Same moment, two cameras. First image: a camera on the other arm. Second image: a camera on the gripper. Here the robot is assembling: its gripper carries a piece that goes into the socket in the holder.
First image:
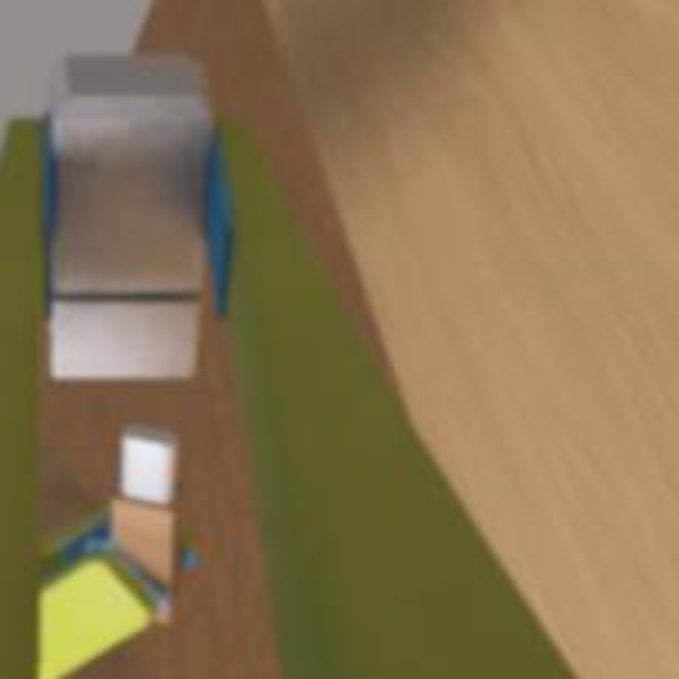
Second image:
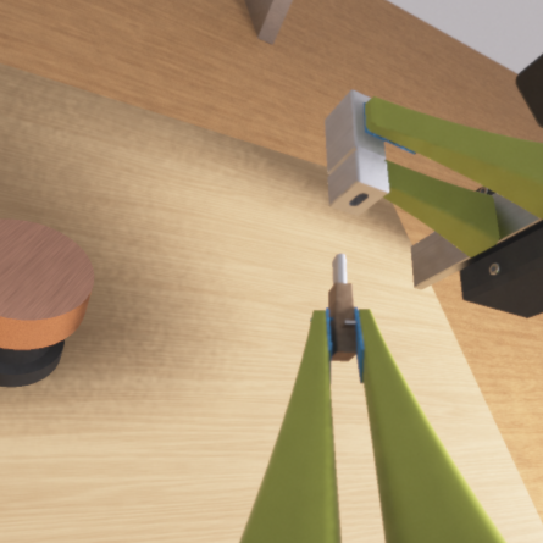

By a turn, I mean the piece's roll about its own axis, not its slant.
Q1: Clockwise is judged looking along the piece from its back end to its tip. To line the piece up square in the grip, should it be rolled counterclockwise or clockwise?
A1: Counterclockwise
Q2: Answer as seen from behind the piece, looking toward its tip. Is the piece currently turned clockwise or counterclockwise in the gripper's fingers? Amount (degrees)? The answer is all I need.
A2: Clockwise, 14°
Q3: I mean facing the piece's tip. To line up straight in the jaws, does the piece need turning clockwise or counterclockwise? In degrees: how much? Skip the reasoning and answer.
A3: Clockwise, 14°
